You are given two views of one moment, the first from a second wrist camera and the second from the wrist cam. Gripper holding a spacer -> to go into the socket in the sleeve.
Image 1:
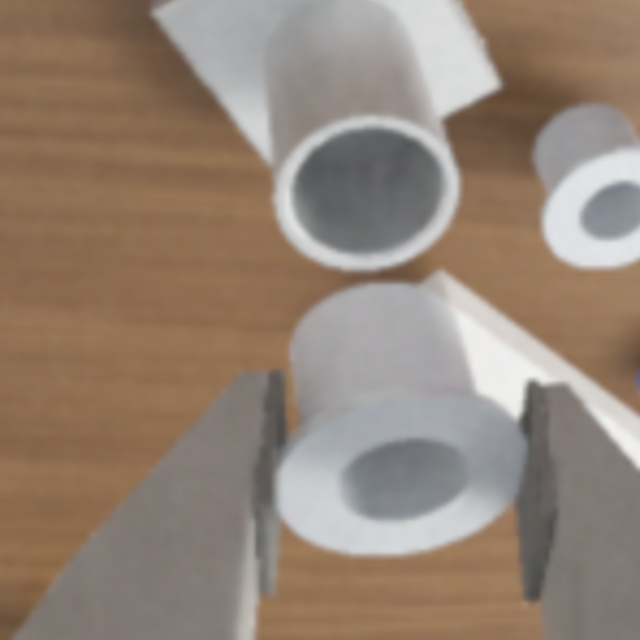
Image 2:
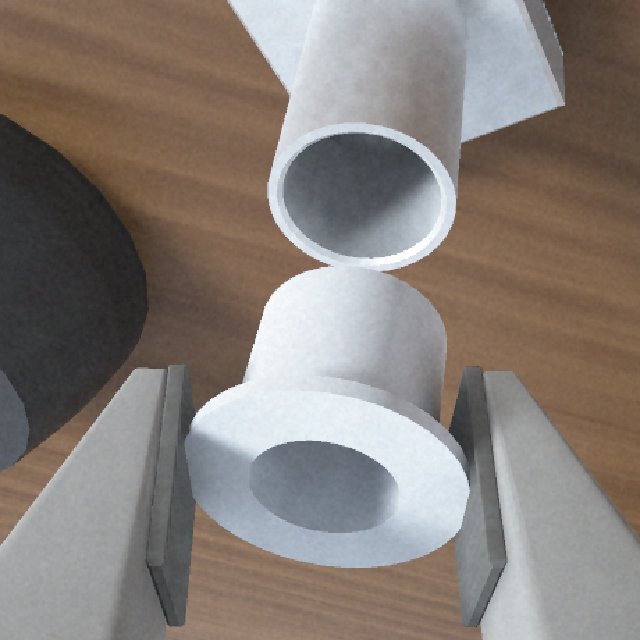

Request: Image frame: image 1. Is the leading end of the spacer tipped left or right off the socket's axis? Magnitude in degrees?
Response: 1° left

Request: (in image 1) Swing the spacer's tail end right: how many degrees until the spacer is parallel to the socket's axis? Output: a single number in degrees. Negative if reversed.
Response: -1

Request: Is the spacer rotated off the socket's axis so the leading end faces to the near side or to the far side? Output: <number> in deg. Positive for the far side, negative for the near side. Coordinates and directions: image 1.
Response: -5

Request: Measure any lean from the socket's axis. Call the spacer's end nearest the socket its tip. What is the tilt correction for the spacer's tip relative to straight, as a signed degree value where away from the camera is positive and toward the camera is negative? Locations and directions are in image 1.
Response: +5°

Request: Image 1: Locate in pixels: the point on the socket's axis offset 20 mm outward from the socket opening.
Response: [384, 277]

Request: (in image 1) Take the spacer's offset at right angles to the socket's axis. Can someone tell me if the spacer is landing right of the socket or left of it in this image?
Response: It's landing left of it.

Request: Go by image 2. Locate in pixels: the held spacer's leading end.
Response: [353, 339]

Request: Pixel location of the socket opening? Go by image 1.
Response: [367, 196]

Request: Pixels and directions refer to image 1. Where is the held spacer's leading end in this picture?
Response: [376, 346]

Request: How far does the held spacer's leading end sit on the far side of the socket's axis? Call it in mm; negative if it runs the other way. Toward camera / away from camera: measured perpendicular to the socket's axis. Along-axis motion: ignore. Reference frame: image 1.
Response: +3.7

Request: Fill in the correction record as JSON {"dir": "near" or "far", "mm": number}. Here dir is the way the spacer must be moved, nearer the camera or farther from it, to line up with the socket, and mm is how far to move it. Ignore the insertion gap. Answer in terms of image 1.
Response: {"dir": "near", "mm": 3.7}

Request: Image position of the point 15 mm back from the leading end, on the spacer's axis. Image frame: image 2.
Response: [334, 433]

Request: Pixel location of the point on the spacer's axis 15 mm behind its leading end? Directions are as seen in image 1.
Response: [393, 432]

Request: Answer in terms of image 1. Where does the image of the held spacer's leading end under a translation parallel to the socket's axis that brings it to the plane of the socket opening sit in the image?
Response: [352, 219]

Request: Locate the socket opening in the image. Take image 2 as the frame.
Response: [360, 203]

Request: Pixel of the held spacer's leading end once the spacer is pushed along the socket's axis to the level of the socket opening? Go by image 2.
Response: [377, 182]

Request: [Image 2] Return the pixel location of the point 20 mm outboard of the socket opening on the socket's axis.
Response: [344, 305]

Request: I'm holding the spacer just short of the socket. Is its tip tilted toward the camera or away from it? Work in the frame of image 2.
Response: Away from the camera.

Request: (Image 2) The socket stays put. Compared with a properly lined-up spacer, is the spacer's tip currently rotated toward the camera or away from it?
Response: The tip is rotated 5° away from the camera.
